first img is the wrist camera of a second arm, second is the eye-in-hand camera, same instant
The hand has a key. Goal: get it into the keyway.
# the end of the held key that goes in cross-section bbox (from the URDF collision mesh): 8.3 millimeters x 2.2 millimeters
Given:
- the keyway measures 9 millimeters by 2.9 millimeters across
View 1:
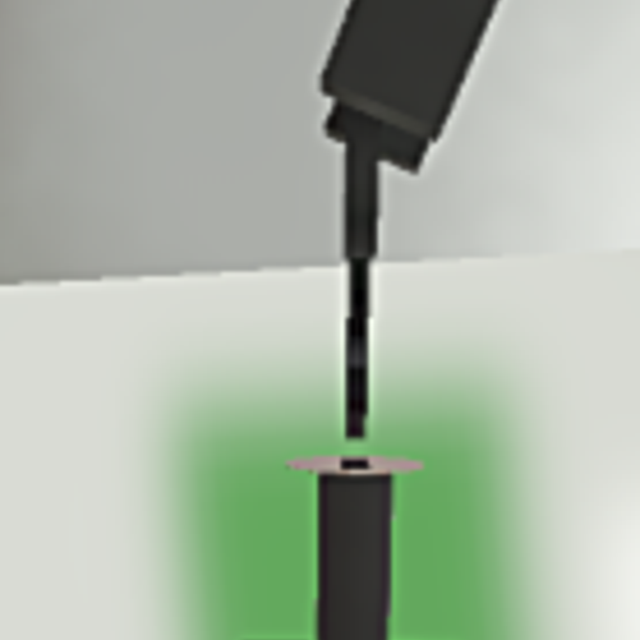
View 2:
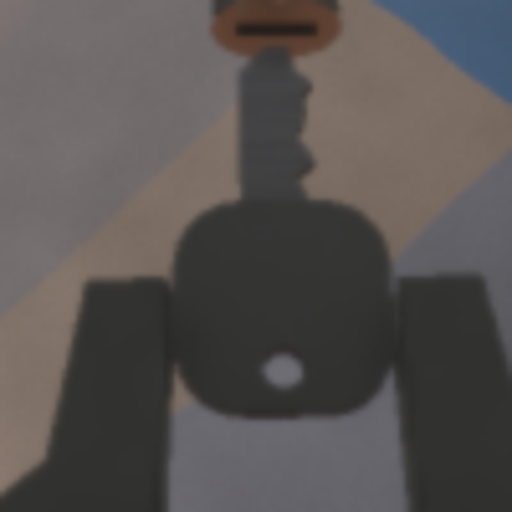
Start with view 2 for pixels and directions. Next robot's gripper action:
It's lined up and straight, so guide it straight in.
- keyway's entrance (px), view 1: [355, 464]
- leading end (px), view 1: [355, 439]
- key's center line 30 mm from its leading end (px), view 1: [361, 135]
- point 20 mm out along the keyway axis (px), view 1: [358, 266]
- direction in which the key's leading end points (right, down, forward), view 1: [0.00, 0.98, 0.18]
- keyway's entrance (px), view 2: [276, 29]
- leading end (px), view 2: [276, 50]
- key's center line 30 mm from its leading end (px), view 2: [282, 317]
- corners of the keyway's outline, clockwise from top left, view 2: [234, 23], [317, 21], [317, 34], [235, 36]
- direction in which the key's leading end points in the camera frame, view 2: [0.02, -0.91, 0.40]
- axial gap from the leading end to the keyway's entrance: 2.6 mm
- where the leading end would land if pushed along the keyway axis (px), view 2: [276, 29]
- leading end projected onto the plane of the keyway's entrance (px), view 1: [355, 464]
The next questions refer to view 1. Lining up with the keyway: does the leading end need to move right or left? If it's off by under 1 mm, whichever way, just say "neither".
neither
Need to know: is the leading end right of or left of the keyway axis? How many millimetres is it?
0.0 mm
